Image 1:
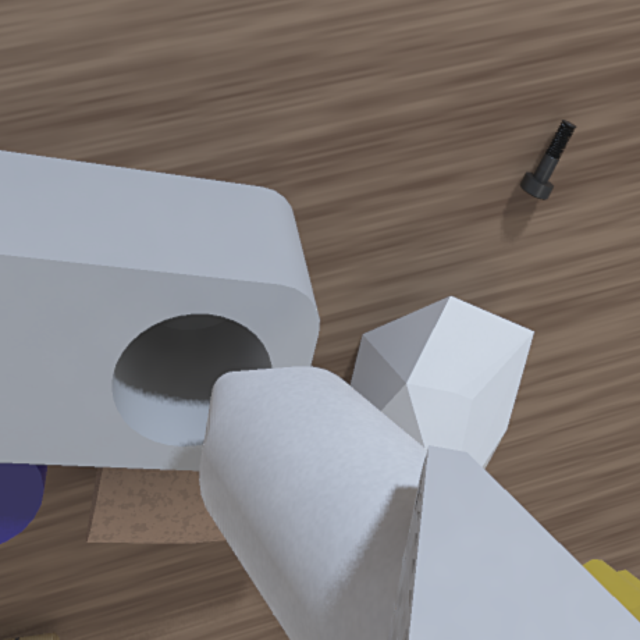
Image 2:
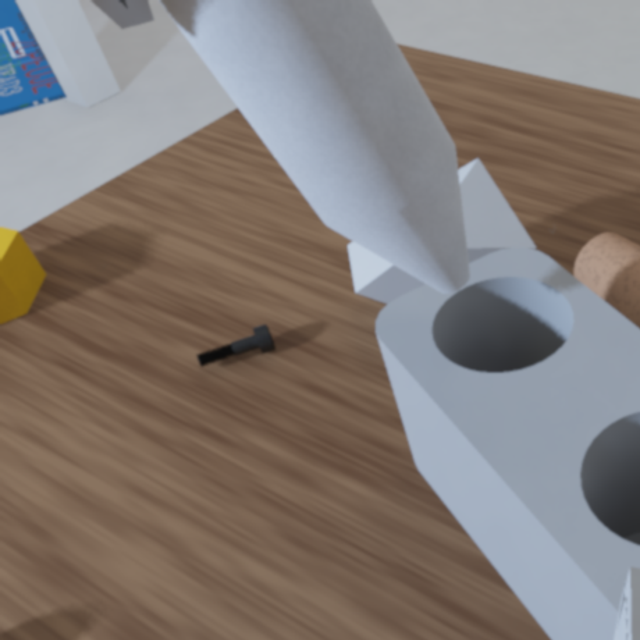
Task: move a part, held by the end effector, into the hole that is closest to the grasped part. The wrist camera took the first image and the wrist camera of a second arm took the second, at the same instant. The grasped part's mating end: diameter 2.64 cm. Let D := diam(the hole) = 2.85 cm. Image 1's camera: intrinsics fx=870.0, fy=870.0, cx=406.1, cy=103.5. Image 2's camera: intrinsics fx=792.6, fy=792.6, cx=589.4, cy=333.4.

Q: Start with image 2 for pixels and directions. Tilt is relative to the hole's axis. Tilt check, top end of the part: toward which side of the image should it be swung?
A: Right
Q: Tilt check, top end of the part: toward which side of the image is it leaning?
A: Left
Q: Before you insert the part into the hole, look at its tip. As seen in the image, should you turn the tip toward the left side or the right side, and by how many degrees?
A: The left side, 20 degrees
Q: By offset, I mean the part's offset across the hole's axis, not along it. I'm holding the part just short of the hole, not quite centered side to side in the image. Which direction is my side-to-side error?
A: Leftward.
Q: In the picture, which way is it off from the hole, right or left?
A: left
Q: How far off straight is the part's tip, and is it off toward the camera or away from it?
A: 8°, toward the camera
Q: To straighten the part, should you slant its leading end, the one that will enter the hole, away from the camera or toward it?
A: away
